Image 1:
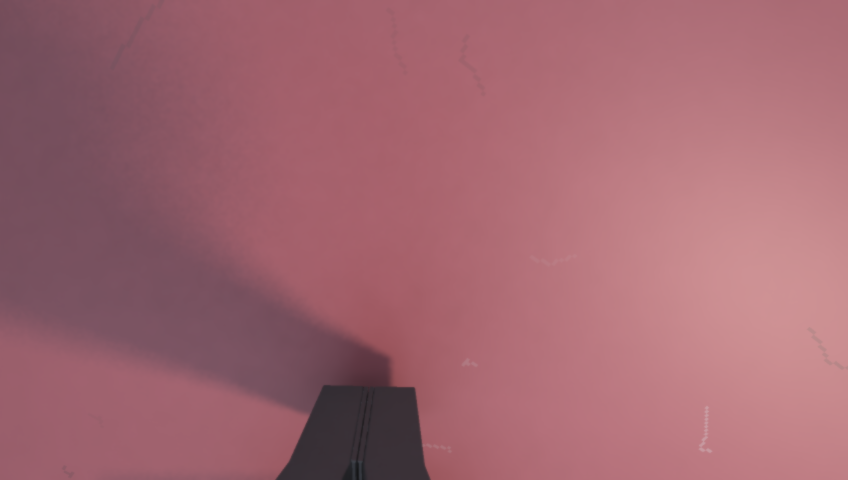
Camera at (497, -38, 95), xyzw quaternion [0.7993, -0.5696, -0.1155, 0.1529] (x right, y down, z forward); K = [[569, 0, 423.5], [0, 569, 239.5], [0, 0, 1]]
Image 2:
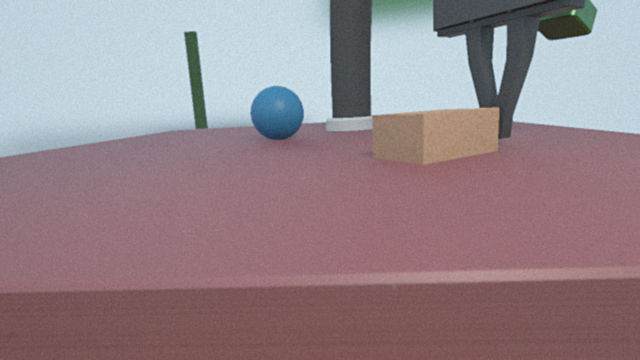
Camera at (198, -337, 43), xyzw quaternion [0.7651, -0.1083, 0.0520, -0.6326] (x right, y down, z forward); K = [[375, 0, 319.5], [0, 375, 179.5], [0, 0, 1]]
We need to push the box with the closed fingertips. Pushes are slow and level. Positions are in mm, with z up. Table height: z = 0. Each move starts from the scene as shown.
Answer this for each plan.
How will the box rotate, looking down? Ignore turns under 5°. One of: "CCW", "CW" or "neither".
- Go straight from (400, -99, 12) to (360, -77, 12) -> CCW
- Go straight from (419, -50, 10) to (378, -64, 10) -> neither
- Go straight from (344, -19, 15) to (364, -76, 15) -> CW
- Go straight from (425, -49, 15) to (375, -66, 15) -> neither
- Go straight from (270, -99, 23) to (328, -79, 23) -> neither
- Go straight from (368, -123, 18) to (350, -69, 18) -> neither
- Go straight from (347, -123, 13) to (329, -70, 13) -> CW
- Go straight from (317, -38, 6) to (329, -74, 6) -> CCW
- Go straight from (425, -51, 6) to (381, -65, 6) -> neither
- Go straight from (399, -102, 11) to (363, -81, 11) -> CCW
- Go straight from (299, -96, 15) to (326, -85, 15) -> neither
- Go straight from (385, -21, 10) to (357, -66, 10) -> CW
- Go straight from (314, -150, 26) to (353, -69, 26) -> CW
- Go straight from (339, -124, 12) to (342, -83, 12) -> CW
